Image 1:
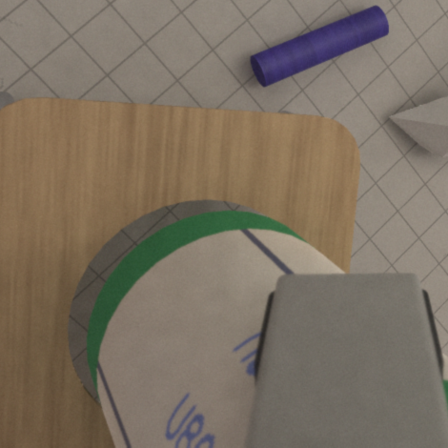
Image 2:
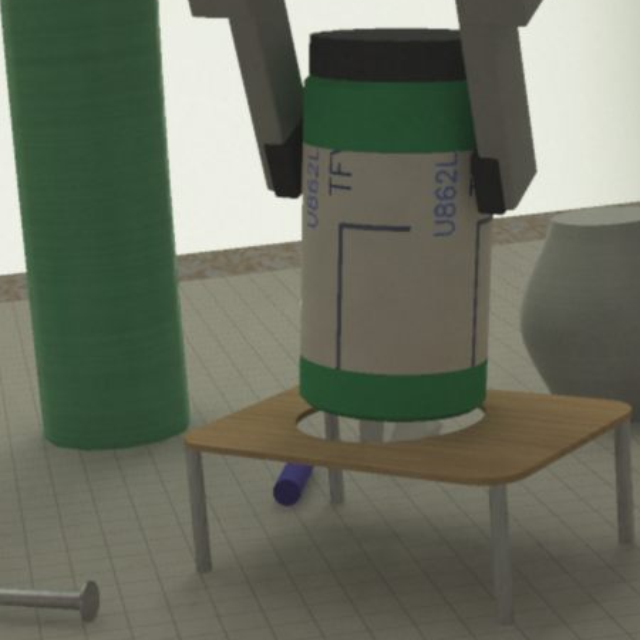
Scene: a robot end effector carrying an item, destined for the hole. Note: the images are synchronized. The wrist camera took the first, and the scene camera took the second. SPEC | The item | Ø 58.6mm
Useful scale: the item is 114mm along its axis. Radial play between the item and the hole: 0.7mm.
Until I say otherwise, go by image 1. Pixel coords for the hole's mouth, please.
(199, 319)

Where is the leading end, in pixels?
(214, 324)

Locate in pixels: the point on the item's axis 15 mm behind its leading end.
(234, 353)

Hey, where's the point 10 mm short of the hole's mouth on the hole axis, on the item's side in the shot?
(210, 335)

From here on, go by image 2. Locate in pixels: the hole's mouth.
(389, 415)

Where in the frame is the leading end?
(391, 399)

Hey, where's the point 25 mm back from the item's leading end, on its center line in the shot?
(393, 322)

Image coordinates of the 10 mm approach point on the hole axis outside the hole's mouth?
(387, 385)

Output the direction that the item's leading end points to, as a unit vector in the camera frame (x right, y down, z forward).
[0.01, 0.97, 0.24]

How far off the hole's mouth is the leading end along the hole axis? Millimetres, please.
5 mm

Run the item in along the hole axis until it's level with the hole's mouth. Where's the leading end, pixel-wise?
(392, 413)

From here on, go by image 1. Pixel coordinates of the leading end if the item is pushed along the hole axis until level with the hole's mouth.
(209, 317)

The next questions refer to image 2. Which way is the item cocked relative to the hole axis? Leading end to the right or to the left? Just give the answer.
left

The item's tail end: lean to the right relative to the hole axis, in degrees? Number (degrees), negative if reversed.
5.3

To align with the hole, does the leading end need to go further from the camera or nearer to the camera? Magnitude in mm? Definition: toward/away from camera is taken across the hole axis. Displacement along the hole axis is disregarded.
2 mm nearer
